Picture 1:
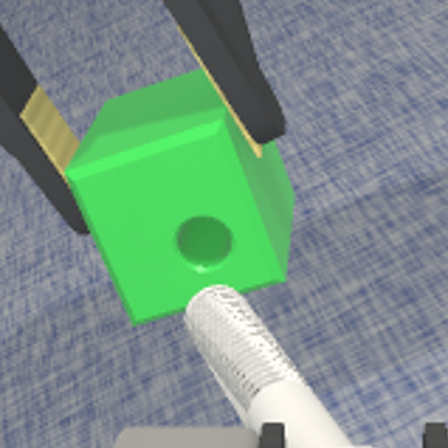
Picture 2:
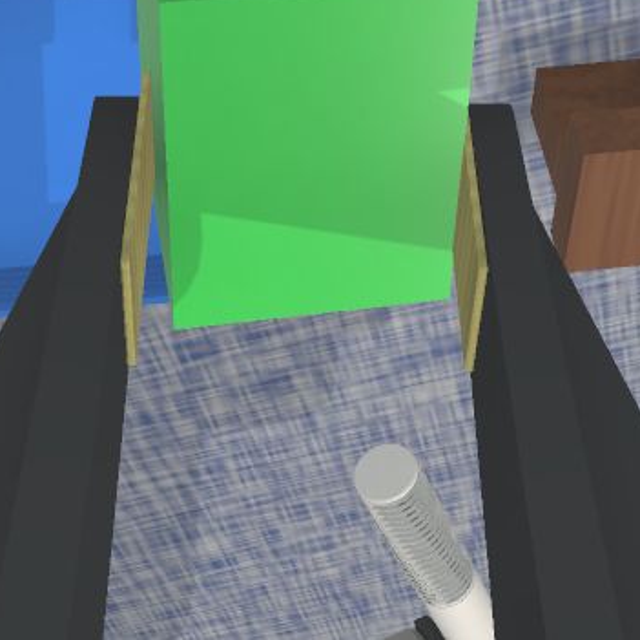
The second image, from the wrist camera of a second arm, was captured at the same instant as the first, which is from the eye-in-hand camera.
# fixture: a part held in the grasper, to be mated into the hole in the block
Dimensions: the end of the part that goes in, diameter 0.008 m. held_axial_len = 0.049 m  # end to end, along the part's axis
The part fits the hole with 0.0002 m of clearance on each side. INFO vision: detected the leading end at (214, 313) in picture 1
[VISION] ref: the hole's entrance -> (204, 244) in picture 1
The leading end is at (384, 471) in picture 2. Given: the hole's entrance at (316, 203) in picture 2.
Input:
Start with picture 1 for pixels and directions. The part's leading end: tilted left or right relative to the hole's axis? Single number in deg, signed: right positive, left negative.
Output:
-20
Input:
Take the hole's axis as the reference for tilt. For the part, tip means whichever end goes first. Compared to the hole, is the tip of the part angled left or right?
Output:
Left.
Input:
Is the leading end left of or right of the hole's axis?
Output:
Right
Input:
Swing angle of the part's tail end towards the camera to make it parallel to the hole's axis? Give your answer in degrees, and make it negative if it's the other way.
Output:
-8
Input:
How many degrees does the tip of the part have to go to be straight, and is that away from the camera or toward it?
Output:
8°, toward the camera
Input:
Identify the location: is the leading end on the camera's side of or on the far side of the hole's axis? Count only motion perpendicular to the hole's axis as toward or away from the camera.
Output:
Camera's side
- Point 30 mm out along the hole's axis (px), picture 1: (179, 342)
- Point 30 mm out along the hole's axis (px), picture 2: (311, 409)
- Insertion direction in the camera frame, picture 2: [0.01, -0.80, -0.61]
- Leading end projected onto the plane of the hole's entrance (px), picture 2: (401, 228)
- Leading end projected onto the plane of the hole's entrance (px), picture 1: (239, 199)
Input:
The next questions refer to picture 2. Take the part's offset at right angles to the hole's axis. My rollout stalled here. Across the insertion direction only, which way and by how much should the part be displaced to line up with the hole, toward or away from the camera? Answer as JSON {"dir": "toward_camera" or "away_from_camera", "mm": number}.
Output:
{"dir": "away_from_camera", "mm": 3}
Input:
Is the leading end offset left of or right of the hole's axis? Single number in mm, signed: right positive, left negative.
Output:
9
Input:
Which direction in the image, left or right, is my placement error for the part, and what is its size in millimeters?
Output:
Right, 9 mm
